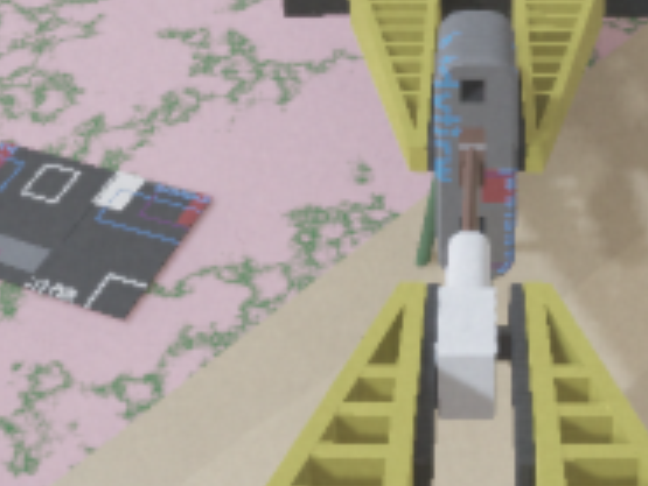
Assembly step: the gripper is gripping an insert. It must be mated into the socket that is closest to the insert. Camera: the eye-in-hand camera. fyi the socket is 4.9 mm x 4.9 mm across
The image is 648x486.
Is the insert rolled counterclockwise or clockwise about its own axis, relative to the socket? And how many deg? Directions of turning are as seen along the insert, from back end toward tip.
Hard to tell from this view: probably between 20 degrees clockwise and 21 degrees counterclockwise. I'd look again from closer, or from another side.
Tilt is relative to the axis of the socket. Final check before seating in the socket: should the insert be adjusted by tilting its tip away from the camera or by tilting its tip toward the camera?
It should be adjusted by tilting its tip 5° toward the camera.
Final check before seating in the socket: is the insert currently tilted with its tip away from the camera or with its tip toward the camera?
It is tilted with its tip 5° away from the camera.
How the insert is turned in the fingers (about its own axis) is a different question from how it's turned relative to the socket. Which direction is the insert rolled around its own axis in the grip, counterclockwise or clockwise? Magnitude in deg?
Unclear from this view: somewhere between 21 degrees clockwise and 19 degrees counterclockwise. I'd look again from closer, or from another side.
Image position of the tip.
[472, 137]
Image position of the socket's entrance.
[472, 91]
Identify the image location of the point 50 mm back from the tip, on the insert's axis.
[469, 268]
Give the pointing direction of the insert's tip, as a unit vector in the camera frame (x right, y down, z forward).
[0.02, -0.41, 0.91]
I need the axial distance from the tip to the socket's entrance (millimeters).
20 mm
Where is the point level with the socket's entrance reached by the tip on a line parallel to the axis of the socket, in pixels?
[472, 91]
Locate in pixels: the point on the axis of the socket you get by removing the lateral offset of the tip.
[472, 137]
